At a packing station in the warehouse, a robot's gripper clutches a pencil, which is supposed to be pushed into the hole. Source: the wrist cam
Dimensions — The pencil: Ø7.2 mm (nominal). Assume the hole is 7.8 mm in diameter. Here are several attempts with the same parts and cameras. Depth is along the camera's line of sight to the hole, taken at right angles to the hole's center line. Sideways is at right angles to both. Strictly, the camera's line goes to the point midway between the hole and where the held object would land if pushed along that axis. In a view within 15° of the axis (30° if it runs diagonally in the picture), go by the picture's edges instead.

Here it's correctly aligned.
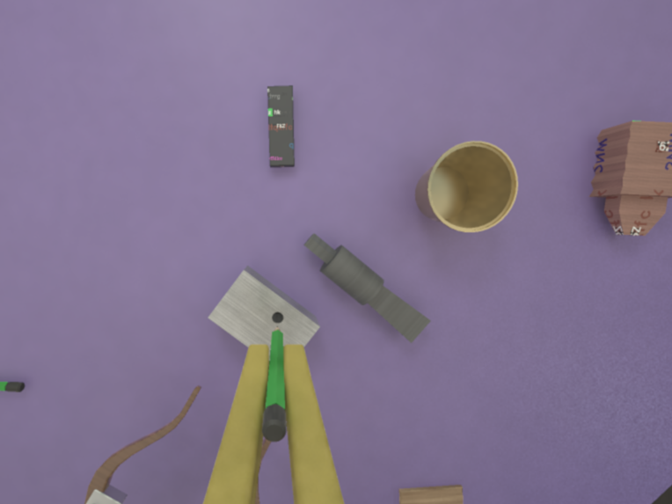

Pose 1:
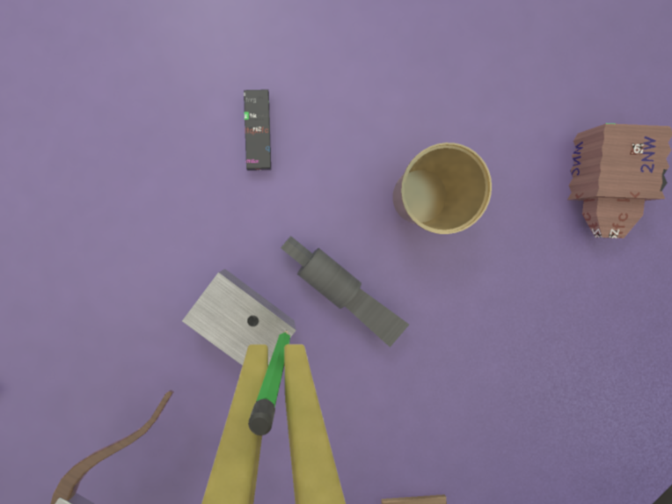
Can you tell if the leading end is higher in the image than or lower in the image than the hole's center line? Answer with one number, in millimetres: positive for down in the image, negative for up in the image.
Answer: 1
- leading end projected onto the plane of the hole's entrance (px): (286, 322)
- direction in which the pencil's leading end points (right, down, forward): [0.09, -0.07, 0.99]

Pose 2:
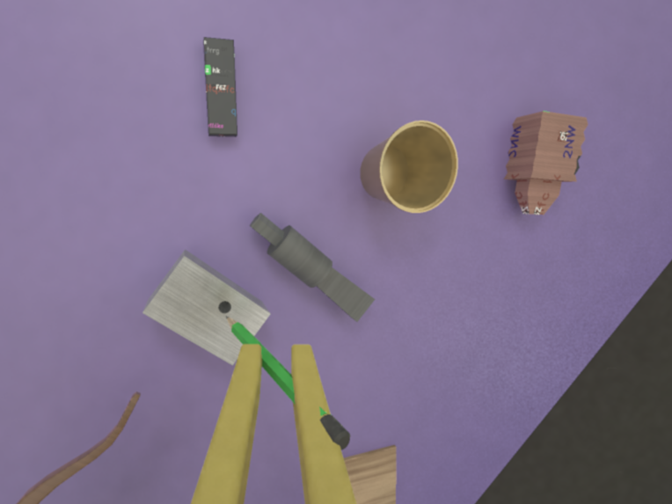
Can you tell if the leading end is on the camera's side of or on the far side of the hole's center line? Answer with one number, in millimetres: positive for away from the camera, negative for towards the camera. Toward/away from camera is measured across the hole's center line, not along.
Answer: 3
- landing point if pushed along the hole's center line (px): (224, 311)
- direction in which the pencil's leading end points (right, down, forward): [-0.48, -0.25, 0.84]

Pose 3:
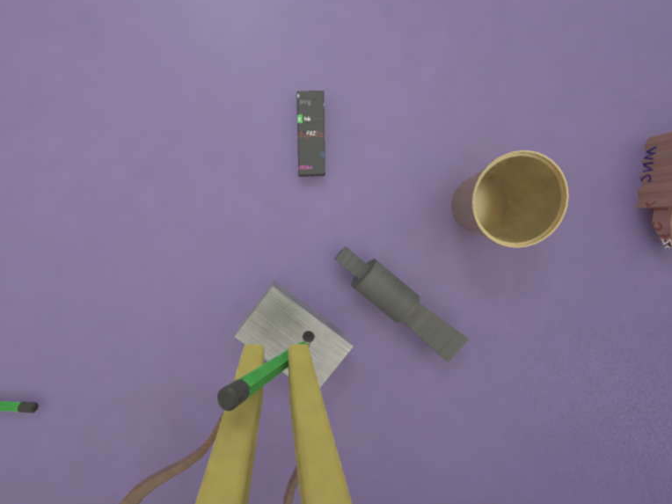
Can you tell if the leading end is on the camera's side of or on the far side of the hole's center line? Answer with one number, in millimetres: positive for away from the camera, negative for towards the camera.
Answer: 0
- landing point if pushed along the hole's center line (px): (308, 336)
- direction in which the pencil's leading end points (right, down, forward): [0.32, 0.06, 0.95]

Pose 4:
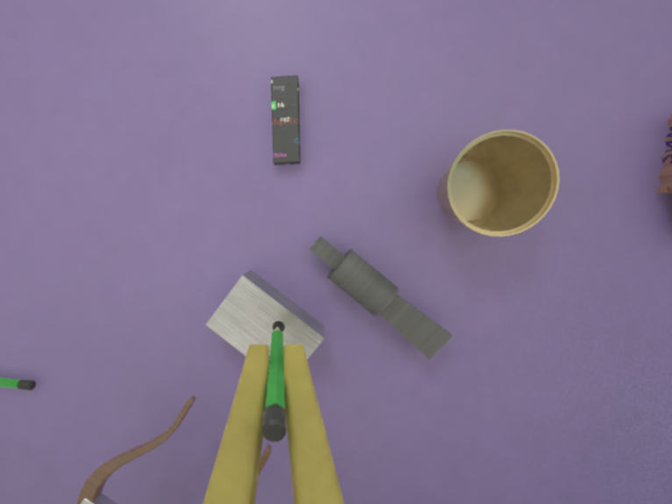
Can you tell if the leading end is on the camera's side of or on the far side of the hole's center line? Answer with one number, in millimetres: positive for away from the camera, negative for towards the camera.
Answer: -1
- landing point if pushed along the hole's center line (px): (278, 324)
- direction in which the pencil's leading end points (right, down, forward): [0.00, -0.11, 0.99]

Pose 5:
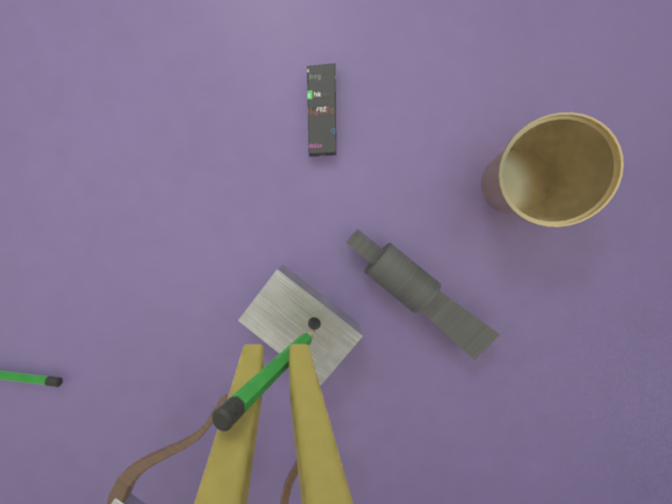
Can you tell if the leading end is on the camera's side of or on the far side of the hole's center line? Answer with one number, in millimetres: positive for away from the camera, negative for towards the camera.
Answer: 4
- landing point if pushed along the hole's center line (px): (314, 330)
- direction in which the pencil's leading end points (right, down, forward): [0.36, -0.08, 0.93]

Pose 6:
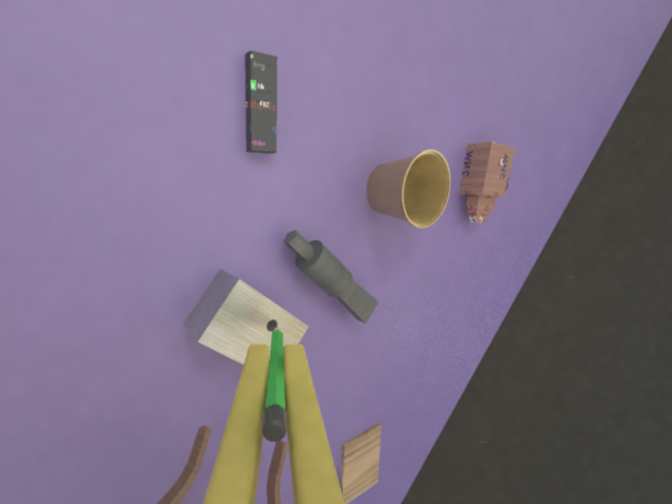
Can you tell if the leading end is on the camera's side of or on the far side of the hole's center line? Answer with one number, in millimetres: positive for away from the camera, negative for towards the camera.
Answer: 1
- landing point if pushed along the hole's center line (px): (274, 325)
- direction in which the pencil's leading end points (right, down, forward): [0.00, -0.11, 0.99]

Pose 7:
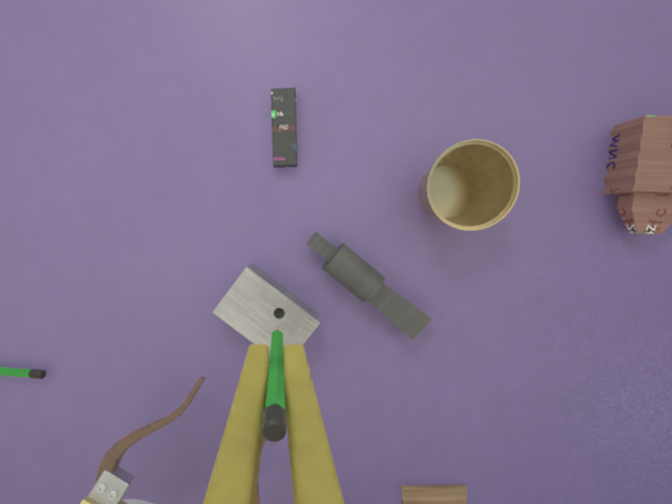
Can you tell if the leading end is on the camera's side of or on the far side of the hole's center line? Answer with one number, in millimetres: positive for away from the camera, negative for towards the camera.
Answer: 1
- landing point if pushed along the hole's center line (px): (280, 314)
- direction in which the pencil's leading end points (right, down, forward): [0.00, -0.11, 0.99]
